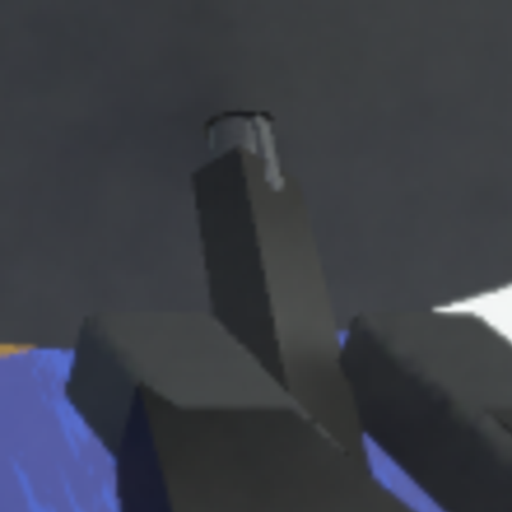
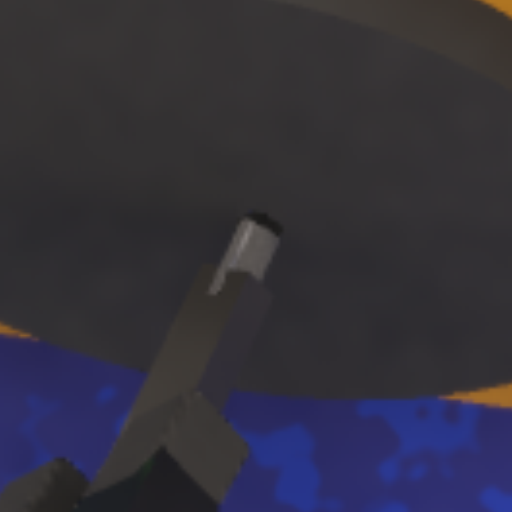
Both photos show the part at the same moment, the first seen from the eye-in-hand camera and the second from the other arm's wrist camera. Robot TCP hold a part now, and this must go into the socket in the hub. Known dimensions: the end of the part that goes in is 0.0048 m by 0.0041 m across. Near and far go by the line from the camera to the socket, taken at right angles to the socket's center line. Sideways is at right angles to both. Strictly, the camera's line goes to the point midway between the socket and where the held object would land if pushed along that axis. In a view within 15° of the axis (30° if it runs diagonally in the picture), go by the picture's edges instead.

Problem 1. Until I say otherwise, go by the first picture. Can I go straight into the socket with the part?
Not yet. Tilt the part's back end 7 deg to the right and 13 deg away from the viewer, pivoting on its tip. Turn it 27 deg clockwise, as seen from its back end. Then slide it straight in.
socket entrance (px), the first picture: (232, 126)
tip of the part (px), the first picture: (236, 133)
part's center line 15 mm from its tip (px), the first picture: (262, 266)
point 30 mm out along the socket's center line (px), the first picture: (367, 458)
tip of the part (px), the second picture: (260, 232)
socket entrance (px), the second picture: (259, 226)
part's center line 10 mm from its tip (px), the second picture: (217, 323)
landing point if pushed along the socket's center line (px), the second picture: (261, 226)
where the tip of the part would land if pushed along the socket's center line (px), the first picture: (233, 127)
